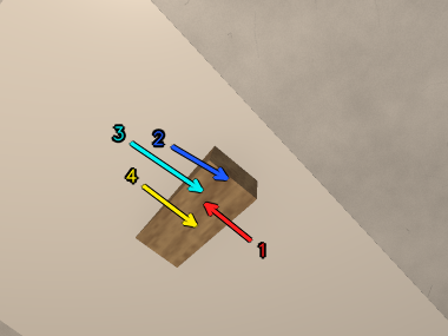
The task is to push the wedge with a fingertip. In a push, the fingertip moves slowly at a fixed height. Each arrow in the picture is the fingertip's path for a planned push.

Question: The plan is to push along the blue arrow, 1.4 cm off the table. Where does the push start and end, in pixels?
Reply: From (173, 147) to (225, 178)

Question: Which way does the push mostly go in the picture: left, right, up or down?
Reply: right

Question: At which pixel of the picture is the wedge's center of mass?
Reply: (204, 203)

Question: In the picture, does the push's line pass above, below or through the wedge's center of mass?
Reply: Above it

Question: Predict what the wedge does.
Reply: It slides, and turns clockwise by about 35° (seen from above).
